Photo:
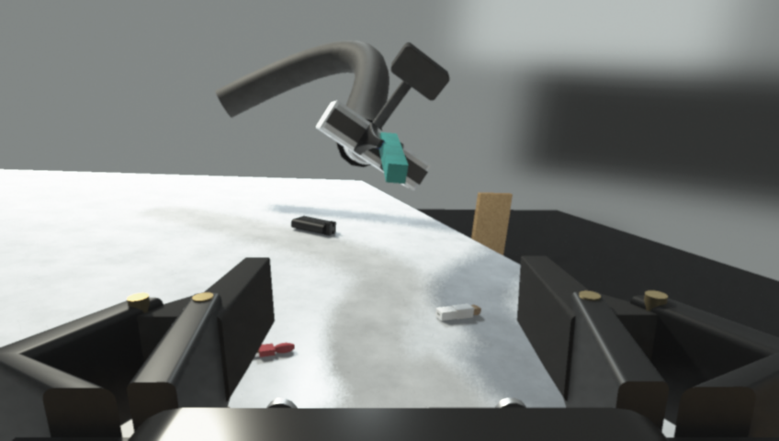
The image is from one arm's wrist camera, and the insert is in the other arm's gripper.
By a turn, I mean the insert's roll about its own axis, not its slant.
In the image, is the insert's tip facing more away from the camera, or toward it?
toward
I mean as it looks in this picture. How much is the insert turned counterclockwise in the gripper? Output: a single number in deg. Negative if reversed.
+29
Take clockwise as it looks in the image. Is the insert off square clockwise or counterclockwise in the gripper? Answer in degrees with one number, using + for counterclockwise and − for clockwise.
+29
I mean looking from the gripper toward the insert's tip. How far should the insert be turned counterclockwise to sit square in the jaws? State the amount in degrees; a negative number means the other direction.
+29
